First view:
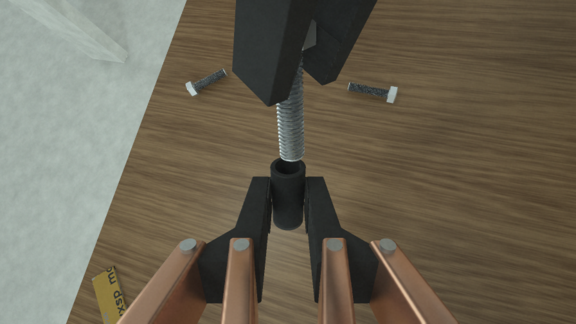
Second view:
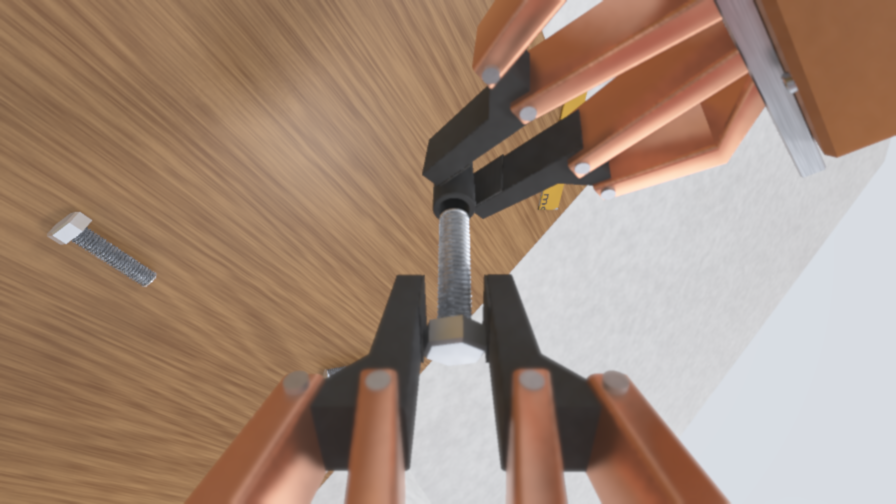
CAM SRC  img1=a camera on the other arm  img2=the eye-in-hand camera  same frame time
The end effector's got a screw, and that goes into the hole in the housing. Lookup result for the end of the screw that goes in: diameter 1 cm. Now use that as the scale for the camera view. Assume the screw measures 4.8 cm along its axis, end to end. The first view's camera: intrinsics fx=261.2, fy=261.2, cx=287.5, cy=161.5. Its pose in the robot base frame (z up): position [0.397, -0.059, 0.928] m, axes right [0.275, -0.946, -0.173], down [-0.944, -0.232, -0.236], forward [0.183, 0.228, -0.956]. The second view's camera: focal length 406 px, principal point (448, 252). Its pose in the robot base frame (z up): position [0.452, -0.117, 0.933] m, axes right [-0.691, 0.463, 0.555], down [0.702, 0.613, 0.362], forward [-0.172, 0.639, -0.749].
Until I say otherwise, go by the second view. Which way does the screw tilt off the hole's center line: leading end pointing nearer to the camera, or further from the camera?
nearer
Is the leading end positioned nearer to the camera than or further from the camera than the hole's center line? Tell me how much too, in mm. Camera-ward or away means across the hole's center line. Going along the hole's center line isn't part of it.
2.4 mm nearer
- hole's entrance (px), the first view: (287, 166)
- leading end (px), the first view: (292, 155)
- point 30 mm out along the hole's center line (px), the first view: (287, 98)
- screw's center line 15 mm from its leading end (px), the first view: (290, 121)
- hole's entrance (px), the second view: (454, 209)
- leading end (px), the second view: (454, 218)
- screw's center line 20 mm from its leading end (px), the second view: (454, 267)
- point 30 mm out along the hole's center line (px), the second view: (454, 278)
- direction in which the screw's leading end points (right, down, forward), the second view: [0.00, -0.80, 0.60]
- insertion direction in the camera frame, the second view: [0.00, -0.76, 0.65]
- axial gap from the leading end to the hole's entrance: 6.7 mm
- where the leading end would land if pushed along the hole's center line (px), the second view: (453, 204)
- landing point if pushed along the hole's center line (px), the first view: (292, 168)
